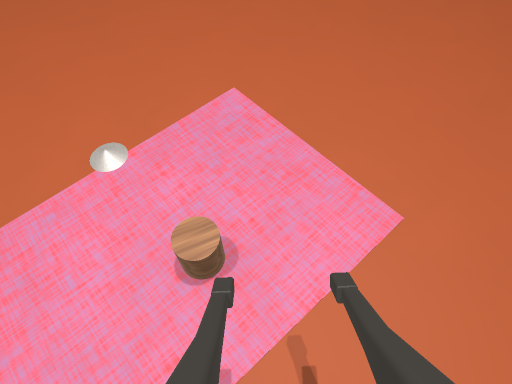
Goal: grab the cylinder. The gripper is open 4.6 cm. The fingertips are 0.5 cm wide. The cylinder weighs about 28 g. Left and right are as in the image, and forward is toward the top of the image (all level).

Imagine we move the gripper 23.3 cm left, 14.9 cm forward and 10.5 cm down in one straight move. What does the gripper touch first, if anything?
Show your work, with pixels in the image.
Path of the gripper's tip: (282, 282) to (31, 171)
Height above the table: 12.4 cm to 1.9 cm
Nothing is in the way.
Answer: Nothing
